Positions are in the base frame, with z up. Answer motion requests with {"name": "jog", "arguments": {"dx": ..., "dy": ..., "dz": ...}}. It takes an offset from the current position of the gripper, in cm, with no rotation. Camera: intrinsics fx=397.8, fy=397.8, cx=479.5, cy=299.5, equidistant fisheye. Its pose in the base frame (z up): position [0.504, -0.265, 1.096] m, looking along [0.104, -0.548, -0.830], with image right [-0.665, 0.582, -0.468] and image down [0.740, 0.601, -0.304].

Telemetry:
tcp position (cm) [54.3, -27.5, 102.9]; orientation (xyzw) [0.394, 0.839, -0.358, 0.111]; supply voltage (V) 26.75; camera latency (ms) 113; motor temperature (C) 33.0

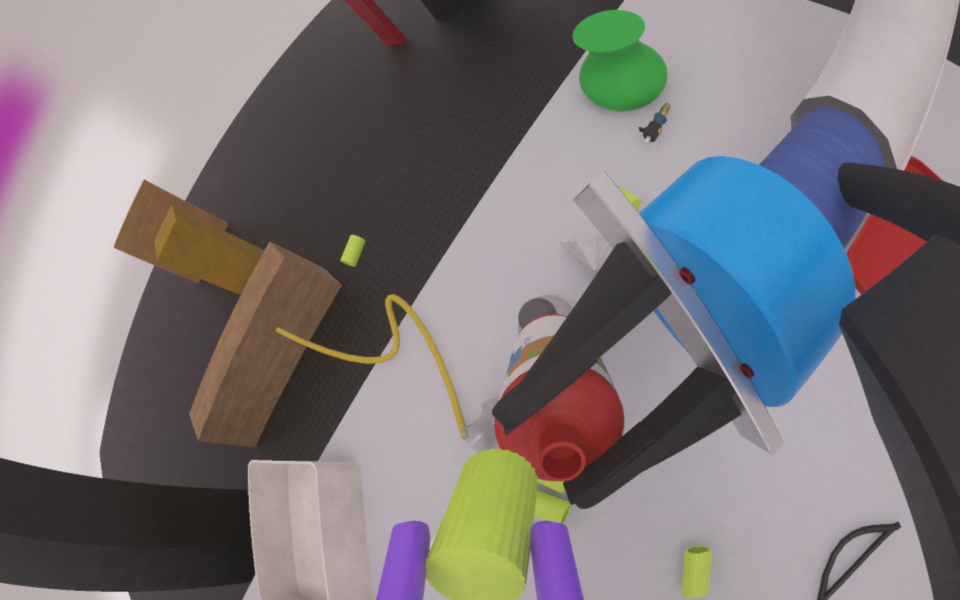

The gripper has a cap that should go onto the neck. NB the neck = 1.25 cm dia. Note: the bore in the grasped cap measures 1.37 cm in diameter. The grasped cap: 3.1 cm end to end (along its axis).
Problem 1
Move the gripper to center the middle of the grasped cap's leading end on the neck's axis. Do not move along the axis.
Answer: {"name": "jog", "arguments": {"dx": -0.9, "dy": 1.1, "dz": -0.6}}
